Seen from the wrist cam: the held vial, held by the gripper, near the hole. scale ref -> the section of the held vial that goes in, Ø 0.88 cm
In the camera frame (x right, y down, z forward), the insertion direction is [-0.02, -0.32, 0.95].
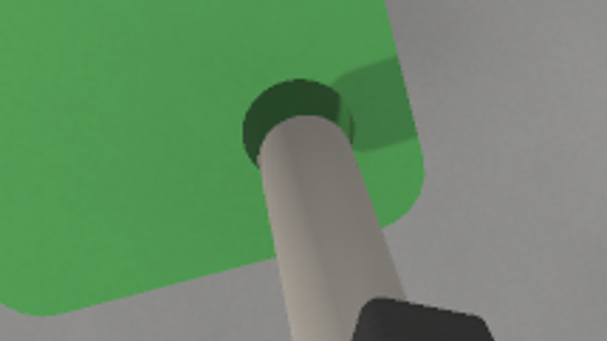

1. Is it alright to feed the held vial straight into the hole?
Yes. It's lined up and straight, so push it straight in.
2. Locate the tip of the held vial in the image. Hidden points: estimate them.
(304, 154)
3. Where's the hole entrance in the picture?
(298, 131)
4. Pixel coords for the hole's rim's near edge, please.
(284, 81)
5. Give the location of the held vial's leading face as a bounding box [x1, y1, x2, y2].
[262, 115, 345, 192]
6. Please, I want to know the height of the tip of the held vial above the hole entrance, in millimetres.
5
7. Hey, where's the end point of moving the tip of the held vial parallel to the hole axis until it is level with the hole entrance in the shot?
(298, 131)
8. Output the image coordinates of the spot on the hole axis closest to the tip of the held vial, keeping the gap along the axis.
(304, 154)
